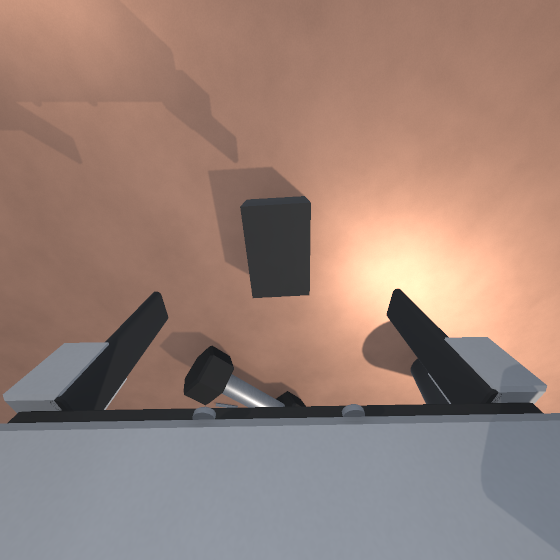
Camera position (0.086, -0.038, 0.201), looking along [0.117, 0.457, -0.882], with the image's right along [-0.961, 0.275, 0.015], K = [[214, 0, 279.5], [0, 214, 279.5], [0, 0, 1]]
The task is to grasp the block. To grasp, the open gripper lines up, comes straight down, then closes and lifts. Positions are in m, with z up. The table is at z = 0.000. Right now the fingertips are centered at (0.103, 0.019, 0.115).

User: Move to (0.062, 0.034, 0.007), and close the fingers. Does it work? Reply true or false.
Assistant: false
